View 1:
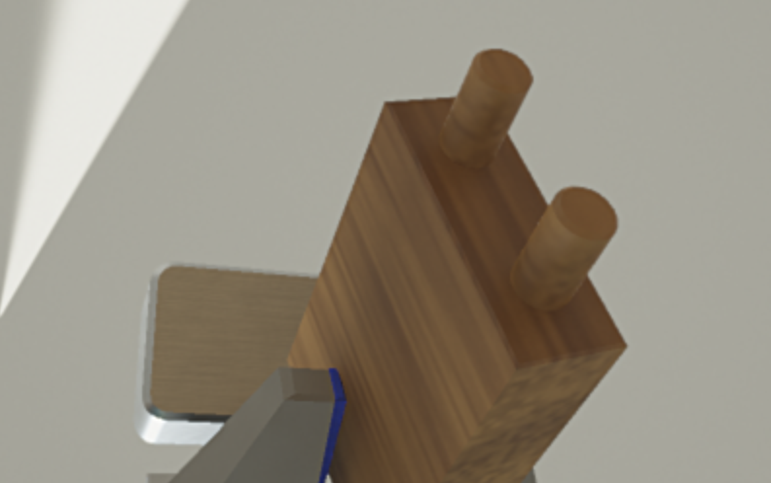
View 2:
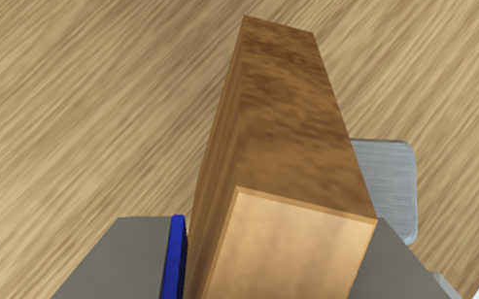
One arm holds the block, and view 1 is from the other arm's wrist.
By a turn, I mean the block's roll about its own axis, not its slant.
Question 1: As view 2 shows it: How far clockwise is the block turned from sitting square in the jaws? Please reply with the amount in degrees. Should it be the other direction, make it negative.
15
